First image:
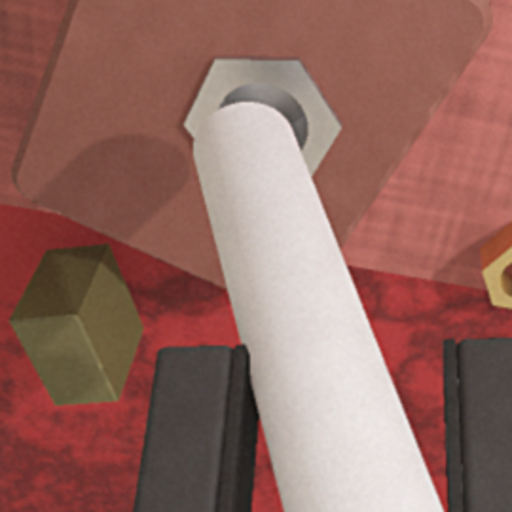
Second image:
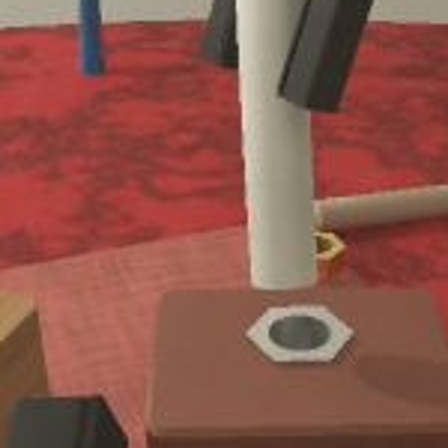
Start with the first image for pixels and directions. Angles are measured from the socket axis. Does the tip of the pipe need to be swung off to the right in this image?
Yes.
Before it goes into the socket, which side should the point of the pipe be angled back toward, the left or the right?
It should be angled back toward the right.
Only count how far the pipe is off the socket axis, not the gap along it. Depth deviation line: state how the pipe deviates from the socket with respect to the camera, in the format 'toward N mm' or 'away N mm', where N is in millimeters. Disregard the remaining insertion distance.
toward 5.6 mm
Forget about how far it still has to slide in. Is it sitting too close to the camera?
Yes
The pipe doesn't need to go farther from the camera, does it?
Yes, it does.
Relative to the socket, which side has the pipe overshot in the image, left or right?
Left
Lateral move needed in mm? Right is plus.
2.2 mm
